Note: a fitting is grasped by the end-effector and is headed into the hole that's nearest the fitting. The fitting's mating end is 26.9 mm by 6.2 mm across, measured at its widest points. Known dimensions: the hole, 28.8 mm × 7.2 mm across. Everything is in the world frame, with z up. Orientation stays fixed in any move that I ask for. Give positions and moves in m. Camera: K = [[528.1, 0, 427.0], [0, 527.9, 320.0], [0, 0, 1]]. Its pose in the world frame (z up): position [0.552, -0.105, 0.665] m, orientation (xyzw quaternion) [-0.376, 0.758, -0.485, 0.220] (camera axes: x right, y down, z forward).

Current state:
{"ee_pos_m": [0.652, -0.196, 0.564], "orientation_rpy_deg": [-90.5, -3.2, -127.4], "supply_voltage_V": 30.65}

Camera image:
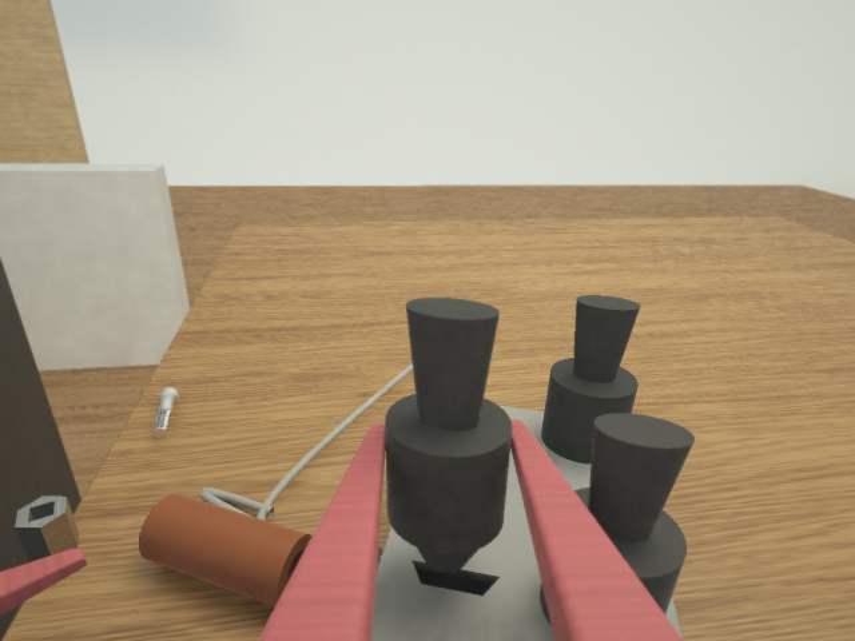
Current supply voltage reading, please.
30.65 V
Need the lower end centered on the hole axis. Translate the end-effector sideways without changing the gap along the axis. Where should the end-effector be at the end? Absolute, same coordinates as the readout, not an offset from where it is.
[0.648, -0.198, 0.564]
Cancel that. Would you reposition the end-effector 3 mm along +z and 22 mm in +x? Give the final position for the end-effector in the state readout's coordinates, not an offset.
[0.674, -0.196, 0.567]
